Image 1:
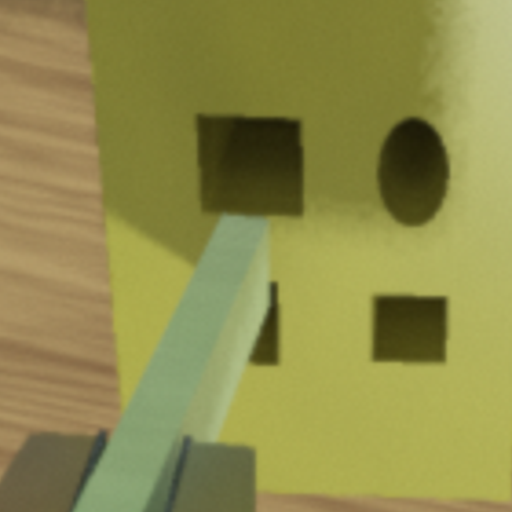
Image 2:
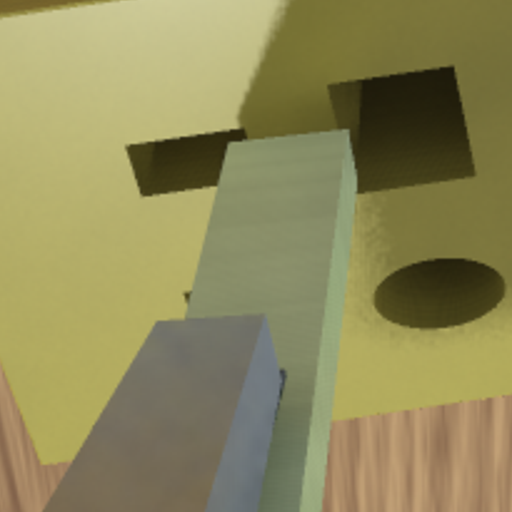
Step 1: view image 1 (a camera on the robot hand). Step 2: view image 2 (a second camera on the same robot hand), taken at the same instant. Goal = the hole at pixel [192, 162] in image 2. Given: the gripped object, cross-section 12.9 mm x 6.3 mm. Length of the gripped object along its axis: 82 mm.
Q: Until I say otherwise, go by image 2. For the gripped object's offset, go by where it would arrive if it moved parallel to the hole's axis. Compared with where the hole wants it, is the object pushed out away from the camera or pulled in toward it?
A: Pulled in
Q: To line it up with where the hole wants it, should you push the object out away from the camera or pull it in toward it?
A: Push out
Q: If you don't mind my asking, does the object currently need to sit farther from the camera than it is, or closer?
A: farther
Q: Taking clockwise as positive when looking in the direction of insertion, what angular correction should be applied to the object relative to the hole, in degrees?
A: -2°
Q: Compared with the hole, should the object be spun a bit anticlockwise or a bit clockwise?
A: anticlockwise
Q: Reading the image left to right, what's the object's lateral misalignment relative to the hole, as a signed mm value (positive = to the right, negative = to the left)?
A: +10.7 mm
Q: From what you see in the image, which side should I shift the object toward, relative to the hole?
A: The left
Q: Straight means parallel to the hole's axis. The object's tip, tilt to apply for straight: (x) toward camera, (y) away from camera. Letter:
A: x
